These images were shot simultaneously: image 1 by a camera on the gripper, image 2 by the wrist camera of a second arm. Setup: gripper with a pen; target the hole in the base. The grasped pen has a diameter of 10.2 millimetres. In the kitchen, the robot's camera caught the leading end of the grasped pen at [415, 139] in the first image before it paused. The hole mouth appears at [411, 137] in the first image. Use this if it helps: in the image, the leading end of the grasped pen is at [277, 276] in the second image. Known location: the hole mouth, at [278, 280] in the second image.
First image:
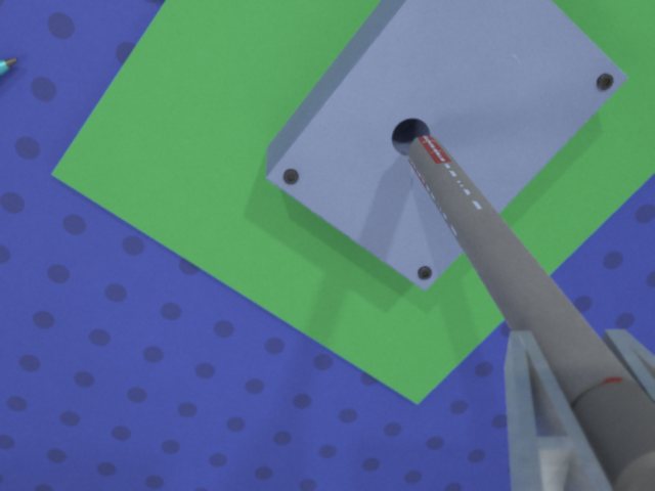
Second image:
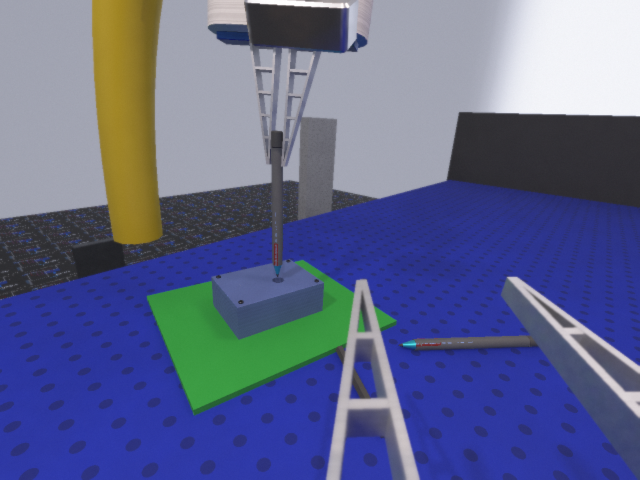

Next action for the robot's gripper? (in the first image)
It's lined up and straight, so guide it straight in.

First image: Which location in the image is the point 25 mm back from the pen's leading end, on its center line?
[434, 165]

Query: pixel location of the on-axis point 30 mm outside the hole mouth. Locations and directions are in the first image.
[432, 169]

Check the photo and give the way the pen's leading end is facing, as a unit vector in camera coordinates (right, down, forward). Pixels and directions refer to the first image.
[-0.08, -0.43, 0.90]

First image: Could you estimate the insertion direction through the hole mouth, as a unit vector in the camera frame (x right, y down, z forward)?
[-0.07, -0.44, 0.89]

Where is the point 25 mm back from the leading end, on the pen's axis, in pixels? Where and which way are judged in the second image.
[277, 253]

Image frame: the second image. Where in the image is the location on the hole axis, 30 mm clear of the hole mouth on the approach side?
[278, 252]

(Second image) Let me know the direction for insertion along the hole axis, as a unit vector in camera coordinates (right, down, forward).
[-0.05, 0.94, 0.34]

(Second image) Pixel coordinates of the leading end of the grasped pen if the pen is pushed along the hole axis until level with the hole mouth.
[277, 280]

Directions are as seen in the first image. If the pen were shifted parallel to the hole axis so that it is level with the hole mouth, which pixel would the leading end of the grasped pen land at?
[413, 135]

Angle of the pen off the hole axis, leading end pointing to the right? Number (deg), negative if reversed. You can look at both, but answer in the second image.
+1
